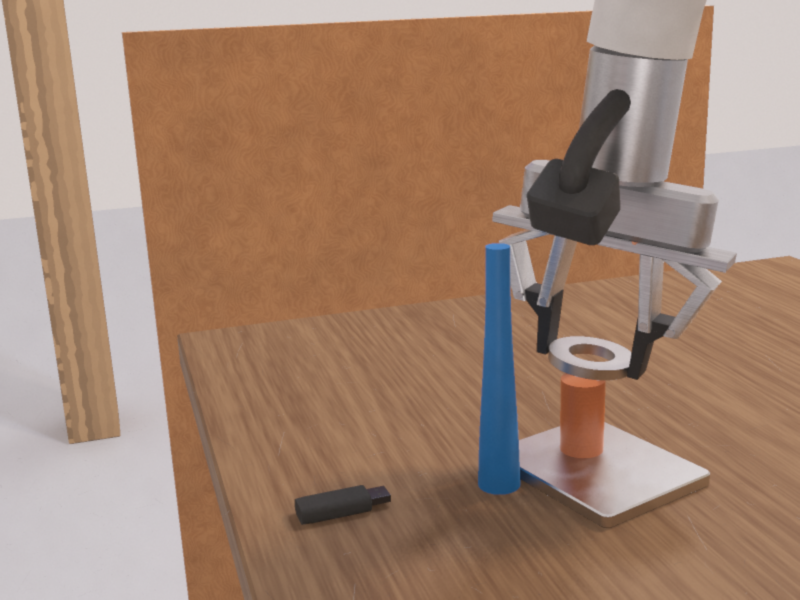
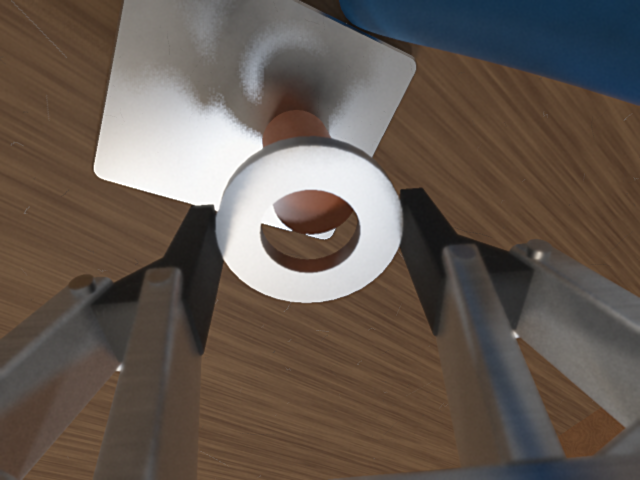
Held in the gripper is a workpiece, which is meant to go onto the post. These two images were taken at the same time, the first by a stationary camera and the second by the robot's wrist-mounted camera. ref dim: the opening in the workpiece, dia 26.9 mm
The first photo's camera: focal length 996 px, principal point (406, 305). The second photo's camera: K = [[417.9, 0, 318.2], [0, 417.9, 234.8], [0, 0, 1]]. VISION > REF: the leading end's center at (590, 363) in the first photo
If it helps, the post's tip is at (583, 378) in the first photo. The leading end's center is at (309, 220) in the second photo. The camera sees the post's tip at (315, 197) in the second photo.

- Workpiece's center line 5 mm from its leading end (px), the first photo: (591, 355)
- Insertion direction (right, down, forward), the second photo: [-0.18, -0.54, 0.83]
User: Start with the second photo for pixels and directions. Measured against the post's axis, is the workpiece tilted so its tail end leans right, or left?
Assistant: Left
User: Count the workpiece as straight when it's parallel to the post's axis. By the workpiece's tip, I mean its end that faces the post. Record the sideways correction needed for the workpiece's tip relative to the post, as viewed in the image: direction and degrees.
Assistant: Left, 7°
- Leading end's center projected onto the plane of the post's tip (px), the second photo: (304, 203)
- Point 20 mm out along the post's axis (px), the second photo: (328, 233)
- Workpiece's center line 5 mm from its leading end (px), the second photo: (310, 230)
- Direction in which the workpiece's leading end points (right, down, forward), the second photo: [-0.06, -0.56, 0.82]
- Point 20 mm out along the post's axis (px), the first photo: (583, 346)
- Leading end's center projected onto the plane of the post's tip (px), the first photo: (589, 378)
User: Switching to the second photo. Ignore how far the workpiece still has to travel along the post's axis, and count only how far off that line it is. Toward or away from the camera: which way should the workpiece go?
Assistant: Toward the camera
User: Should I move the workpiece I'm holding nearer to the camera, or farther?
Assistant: I should move it nearer.
